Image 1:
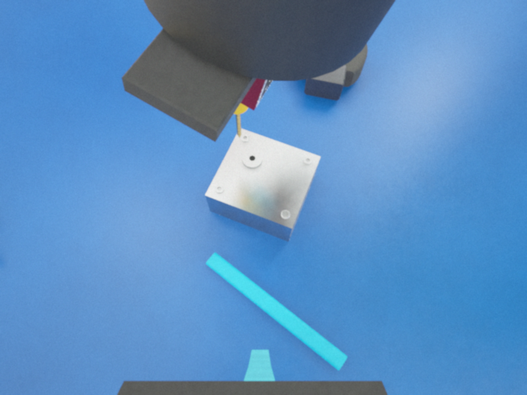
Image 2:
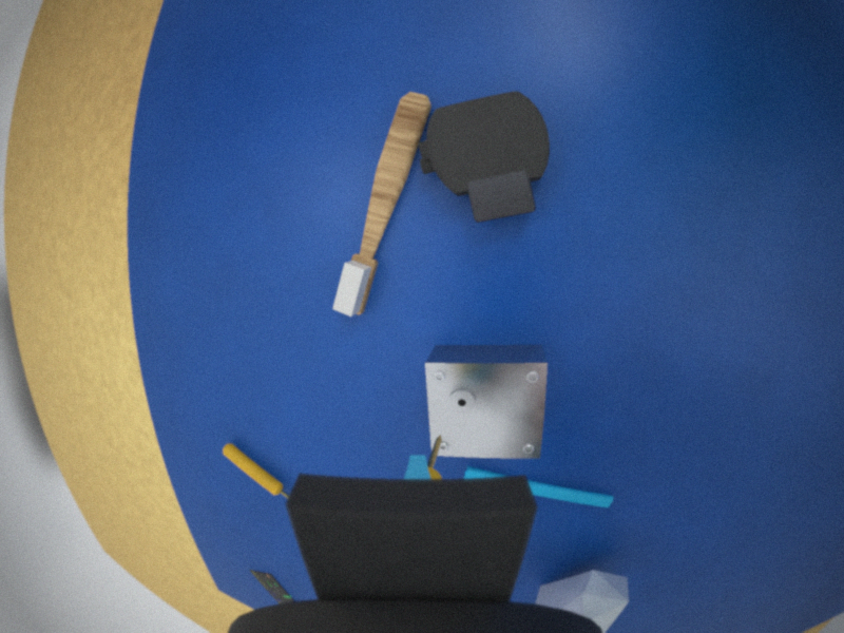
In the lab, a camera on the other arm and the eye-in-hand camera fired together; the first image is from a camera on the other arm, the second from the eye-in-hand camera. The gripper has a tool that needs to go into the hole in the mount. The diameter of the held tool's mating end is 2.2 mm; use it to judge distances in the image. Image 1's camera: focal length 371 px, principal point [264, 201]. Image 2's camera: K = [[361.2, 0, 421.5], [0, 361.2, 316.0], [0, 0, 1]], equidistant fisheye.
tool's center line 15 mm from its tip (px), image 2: [432, 460]
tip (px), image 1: [239, 137]
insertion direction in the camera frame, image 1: [-0.02, 0.40, 0.92]
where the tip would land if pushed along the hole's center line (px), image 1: [241, 158]
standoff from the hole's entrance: 20 mm
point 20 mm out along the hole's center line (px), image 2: [454, 429]
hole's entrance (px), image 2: [461, 402]
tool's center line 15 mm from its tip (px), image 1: [238, 118]
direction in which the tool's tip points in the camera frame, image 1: [-0.02, 0.40, 0.92]
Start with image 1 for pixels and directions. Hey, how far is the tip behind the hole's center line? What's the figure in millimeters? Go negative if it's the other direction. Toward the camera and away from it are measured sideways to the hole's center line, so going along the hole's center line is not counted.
0
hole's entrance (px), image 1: [252, 158]
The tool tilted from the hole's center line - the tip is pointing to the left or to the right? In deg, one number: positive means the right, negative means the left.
0
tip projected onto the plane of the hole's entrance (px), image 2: [449, 408]
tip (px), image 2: [440, 435]
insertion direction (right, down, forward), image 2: [0.22, -0.25, 0.94]
